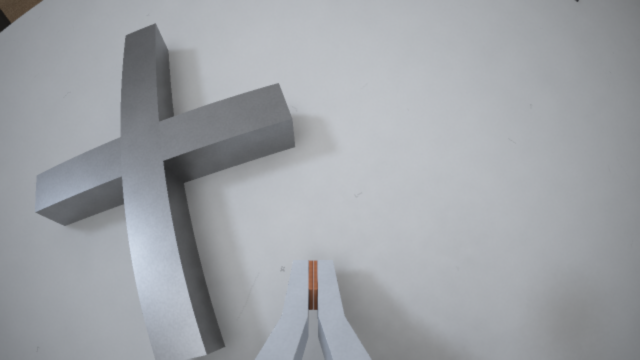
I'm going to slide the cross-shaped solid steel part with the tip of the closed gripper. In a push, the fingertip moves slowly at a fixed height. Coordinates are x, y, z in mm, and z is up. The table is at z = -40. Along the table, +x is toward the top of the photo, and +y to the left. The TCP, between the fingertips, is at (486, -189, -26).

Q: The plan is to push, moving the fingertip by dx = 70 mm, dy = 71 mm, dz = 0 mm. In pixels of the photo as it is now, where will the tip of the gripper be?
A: (162, 107)

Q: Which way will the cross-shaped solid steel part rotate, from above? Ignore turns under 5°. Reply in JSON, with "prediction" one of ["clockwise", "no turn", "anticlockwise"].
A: {"prediction": "anticlockwise"}

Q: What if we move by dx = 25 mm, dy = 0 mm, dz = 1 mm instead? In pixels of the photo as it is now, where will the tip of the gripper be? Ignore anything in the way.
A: (313, 202)

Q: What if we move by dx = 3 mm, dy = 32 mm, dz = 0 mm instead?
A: (224, 259)

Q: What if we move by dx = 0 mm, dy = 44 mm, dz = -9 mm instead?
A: (199, 268)
